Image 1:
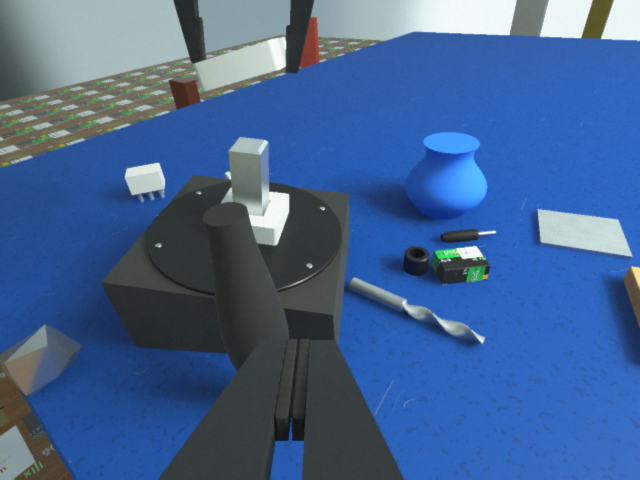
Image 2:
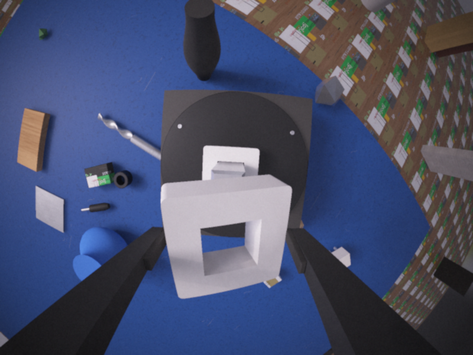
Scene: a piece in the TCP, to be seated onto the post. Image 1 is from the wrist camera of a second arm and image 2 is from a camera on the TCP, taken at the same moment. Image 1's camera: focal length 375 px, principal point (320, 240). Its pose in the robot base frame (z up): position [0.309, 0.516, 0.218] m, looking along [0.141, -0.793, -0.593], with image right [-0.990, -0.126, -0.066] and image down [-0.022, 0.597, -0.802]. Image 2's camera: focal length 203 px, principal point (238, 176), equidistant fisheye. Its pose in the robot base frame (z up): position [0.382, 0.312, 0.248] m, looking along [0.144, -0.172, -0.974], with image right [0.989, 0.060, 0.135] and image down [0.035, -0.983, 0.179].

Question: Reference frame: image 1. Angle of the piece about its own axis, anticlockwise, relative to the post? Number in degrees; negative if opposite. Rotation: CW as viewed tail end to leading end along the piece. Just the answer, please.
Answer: 3.4

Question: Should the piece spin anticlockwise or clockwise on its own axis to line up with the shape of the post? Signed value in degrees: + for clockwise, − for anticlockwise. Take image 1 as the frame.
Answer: 3.4

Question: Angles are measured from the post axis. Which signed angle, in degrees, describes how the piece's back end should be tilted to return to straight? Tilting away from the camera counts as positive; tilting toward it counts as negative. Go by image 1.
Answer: -11.9°

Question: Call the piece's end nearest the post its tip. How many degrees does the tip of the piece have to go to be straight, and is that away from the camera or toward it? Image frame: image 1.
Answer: 11.9°, away from the camera

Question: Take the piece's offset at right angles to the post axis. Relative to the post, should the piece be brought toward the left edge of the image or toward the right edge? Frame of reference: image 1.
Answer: It should be brought toward the left edge.

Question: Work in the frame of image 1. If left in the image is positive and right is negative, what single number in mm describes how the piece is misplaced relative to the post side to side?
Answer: -3.0 mm

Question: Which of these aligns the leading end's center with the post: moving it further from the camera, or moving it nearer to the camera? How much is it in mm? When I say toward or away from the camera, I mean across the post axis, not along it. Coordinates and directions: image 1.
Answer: 9.3 mm nearer

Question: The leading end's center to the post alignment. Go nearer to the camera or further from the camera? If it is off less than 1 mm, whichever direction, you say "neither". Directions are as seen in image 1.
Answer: nearer
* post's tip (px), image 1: (248, 143)
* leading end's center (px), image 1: (250, 76)
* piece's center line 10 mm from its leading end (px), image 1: (244, 59)
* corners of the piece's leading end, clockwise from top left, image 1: (202, 92), (226, 81), (292, 62), (279, 69)
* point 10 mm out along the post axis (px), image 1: (248, 129)
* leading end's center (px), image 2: (221, 229)
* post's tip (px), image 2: (227, 188)
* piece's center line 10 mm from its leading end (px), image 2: (227, 241)
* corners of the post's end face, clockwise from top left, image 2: (213, 173), (241, 175), (240, 202), (212, 200)
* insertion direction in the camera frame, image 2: [0.00, -0.17, 0.98]
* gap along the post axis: 40.4 mm
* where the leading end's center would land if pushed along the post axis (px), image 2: (226, 202)
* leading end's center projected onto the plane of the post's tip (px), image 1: (253, 137)

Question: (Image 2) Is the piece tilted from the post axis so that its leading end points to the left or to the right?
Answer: left
